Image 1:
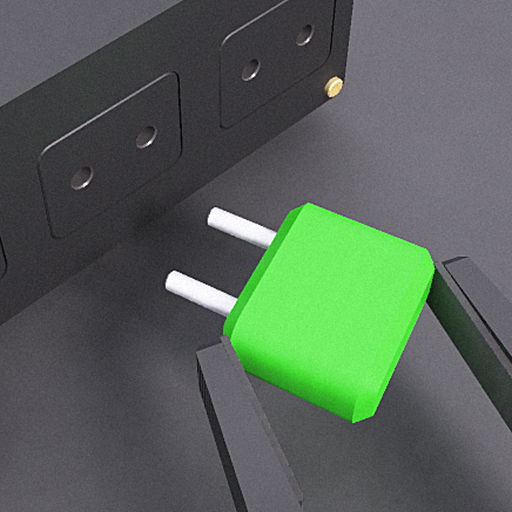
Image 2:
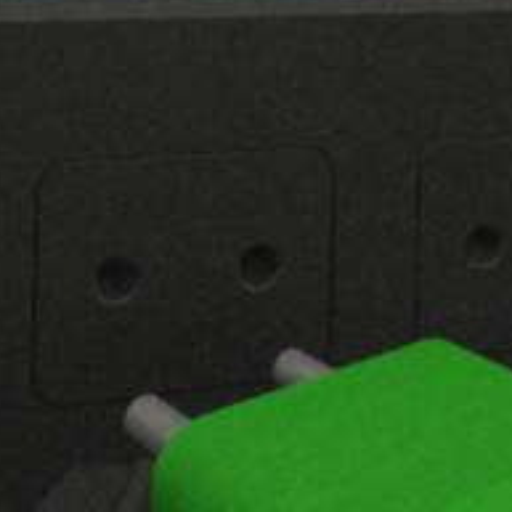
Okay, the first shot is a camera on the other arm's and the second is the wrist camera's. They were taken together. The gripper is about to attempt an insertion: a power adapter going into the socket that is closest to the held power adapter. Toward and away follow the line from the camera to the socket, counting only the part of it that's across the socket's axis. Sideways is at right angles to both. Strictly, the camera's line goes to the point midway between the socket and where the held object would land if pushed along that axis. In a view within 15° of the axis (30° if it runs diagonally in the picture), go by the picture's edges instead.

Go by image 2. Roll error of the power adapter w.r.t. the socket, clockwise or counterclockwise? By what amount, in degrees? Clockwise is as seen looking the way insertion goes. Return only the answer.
1° counterclockwise
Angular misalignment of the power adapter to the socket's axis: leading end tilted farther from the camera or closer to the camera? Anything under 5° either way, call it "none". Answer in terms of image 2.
closer
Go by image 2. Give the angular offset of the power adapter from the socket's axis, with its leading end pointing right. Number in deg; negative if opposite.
-18
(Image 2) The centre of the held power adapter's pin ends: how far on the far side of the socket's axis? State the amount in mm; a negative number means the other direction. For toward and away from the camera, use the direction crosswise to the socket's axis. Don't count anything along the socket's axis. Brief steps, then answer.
Image 2: leading end at (217, 389), socket at (189, 273)
Image 1: leading end at (190, 246), socket at (115, 157)
Let g be the gap along the axis, d the offset away from image 2's camera, and s the offset to the right in image 2
s ≈ -3.7 mm
In image 2 it looks 12.3 mm out along the axis: 0.36 g + 0.93 d + 0.03 s = 12.3
In image 1 it looks 25.1 mm out along the axis: 0.83 g + 0.56 d - 0.02 s = 25.1
Solving: g = 28.6 mm, d = 2.3 mm
So: 2.3
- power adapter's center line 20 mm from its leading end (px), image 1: (274, 283)
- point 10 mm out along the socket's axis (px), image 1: (142, 181)
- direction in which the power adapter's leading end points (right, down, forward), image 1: [-0.86, -0.33, 0.40]
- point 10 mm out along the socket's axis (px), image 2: (204, 298)
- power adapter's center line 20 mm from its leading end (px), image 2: (325, 457)
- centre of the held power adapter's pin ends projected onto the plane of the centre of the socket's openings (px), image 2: (172, 303)
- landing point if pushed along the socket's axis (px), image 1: (109, 172)
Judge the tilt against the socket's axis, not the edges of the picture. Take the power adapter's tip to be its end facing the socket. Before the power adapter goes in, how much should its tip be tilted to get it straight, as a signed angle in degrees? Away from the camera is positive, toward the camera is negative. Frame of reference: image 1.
+10°
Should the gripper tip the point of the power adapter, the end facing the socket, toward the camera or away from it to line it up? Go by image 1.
Away from it
